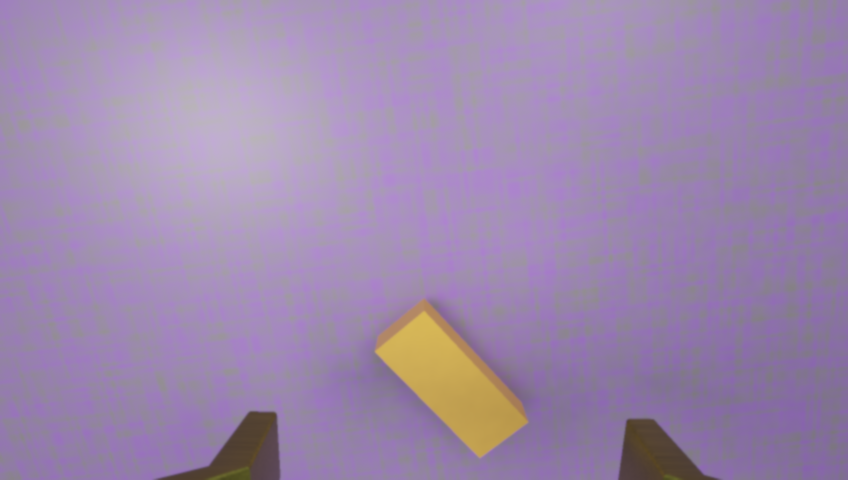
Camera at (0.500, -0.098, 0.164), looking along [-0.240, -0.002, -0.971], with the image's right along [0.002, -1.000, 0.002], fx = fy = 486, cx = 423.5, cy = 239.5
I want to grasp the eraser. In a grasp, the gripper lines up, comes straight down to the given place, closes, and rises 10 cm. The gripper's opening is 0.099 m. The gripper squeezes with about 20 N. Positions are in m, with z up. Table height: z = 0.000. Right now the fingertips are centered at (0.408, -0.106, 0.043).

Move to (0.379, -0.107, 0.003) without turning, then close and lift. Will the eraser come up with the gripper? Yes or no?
No

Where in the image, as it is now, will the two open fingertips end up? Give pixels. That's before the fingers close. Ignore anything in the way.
(317, 443) and (576, 447)

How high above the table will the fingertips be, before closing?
0.003 m

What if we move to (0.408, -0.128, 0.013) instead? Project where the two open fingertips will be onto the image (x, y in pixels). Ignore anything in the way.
(366, 391) and (650, 396)

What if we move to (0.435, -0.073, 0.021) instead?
(189, 326) and (499, 332)
